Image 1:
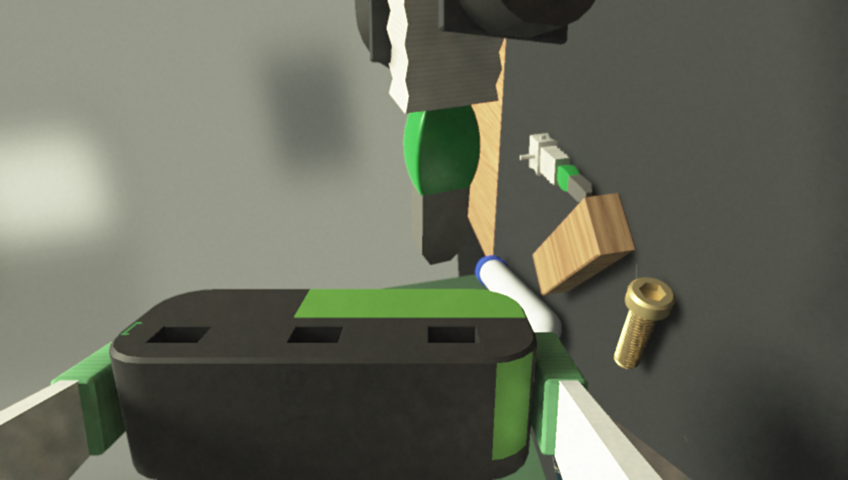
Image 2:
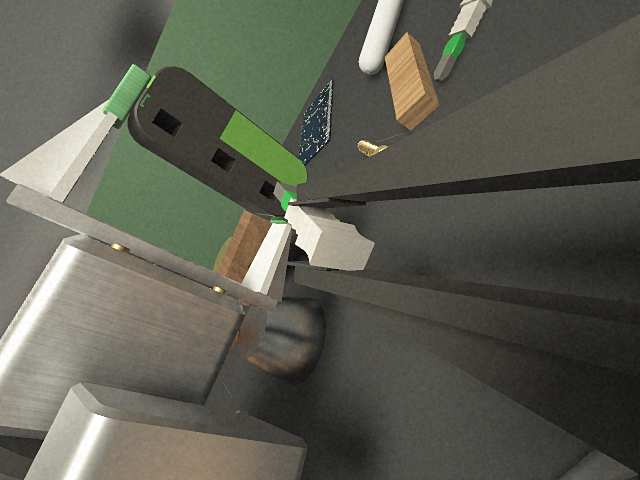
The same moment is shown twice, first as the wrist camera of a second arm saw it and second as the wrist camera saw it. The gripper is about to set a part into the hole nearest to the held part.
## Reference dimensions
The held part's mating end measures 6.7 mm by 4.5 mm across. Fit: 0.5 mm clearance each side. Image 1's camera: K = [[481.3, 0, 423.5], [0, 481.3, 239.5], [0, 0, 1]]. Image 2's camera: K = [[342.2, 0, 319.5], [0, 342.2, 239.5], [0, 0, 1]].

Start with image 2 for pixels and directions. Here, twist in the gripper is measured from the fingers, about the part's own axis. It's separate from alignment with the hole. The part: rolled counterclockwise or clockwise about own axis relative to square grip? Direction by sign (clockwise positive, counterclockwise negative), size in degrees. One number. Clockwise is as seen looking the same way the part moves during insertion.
9
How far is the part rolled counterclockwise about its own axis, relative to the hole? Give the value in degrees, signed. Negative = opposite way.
19
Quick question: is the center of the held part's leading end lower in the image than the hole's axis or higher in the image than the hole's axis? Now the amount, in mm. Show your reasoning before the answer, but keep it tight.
Tip at [281, 186], hole at [270, 191]
Gap along the axis ≈ 12.3 mm
Pushed straight in, it lands at [266, 186]
Its miss has a component of 4.7 px up in the image
Scale that way ≈ 2.57 px/mm
Offset = 4.7 / 2.57 = 1.8 mm
Answer: higher, 1.8 mm
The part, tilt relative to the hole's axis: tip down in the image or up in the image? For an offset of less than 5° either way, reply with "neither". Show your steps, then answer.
Tip at [281, 186]
50 mm back along its center line: [339, 249]
If it were straight, that would be at [378, 185]
The difference has a component of 63.7 px down in the image
At about 4.1 px/mm, that's 63.7 / 4.1 = 15.5 mm
Its rear end leans asin(15.5 / 50) = 18° that way, so its tip points up in the image
Answer: up
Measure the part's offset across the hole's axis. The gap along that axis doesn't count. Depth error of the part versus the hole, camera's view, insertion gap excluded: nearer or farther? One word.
nearer
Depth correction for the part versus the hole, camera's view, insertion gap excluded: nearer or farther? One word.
farther
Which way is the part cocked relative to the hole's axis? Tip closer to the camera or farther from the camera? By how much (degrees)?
farther, 11°
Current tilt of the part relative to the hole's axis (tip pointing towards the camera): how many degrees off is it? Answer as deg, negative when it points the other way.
-11
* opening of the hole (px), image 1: [452, 334]
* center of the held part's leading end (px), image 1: [438, 258]
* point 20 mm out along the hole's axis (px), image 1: [455, 209]
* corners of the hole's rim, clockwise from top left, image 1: [428, 326], [475, 326], [479, 342], [428, 342]
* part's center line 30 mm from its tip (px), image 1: [444, 53]
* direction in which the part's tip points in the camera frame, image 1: [-0.01, 0.79, 0.62]
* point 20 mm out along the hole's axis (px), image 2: [296, 191]
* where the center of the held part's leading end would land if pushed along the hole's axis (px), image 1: [437, 332]
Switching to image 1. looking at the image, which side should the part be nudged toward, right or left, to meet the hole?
right
